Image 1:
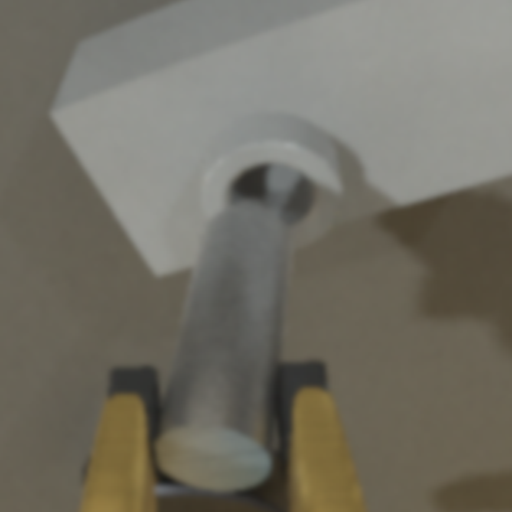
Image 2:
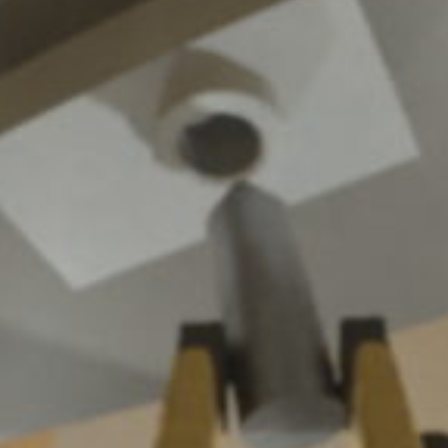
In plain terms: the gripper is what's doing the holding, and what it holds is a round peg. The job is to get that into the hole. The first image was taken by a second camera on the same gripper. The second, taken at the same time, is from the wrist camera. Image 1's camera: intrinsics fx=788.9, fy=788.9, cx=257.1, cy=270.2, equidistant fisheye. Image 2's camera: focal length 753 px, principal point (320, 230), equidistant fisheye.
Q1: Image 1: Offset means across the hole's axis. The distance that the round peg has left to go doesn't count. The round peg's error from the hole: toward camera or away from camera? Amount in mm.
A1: Toward camera, 5.3 mm.
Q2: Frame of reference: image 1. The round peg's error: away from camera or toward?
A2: Toward the camera.
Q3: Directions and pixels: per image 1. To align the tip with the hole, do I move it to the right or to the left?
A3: Right
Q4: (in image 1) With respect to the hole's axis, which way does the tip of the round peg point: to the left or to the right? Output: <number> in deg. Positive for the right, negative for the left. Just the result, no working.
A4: 5.2
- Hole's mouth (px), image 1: (271, 201)
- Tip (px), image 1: (253, 208)
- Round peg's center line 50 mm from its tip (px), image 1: (222, 393)
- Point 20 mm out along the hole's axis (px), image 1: (272, 261)
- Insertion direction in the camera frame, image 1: [0.01, -0.69, 0.72]
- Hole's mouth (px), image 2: (220, 150)
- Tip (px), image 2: (241, 190)
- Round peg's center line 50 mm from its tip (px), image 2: (280, 365)
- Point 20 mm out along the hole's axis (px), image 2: (222, 206)
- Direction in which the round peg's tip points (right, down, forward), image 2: [-0.21, -0.68, 0.70]
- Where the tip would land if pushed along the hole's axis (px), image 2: (239, 166)
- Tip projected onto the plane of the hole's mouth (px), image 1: (253, 182)
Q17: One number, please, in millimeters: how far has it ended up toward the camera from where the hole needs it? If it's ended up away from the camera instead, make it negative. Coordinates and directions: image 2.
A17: -5.2 mm
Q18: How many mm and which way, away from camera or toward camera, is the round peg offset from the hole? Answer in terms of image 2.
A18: 5.2 mm away from the camera.
